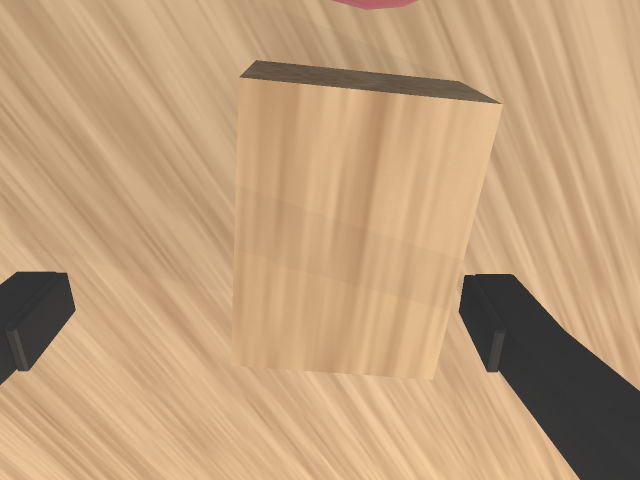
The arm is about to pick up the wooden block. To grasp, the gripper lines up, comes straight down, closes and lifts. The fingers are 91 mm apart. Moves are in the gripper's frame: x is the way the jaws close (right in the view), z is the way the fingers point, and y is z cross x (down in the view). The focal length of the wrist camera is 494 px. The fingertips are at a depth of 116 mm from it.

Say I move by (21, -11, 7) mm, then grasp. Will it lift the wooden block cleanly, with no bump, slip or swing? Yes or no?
Yes

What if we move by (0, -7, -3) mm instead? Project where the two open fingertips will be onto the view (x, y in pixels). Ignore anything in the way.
(60, 273) and (468, 275)

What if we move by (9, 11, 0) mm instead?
(118, 331) and (489, 332)

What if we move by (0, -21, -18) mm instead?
(5, 242) and (500, 245)

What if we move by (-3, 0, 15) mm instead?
(86, 261) and (435, 263)

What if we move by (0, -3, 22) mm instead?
(106, 239) and (440, 241)

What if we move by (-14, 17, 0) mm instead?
(31, 349) and (398, 350)

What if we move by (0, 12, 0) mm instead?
(82, 332) and (454, 334)
